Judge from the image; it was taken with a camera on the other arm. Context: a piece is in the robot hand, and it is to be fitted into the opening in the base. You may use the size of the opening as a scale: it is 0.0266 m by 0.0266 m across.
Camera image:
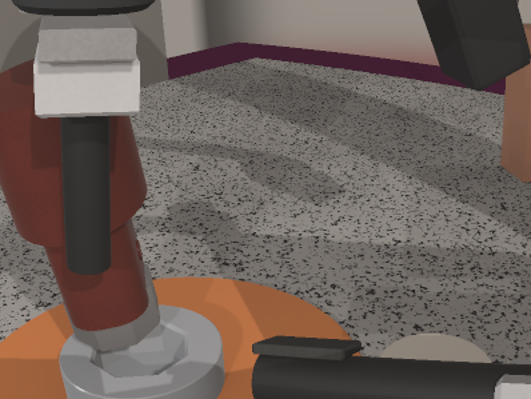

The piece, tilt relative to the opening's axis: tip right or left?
Right

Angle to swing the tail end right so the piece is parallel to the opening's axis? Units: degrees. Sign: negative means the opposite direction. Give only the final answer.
7

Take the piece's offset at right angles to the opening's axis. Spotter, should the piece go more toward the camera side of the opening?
Yes

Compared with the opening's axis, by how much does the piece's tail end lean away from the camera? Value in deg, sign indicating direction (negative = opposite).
-6

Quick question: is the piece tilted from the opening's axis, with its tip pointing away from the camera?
Yes
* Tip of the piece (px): [118, 321]
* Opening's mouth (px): [139, 347]
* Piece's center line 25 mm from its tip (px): [96, 254]
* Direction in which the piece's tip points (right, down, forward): [0.18, 0.82, 0.54]
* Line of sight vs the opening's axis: 56°
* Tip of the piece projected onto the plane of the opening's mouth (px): [120, 334]
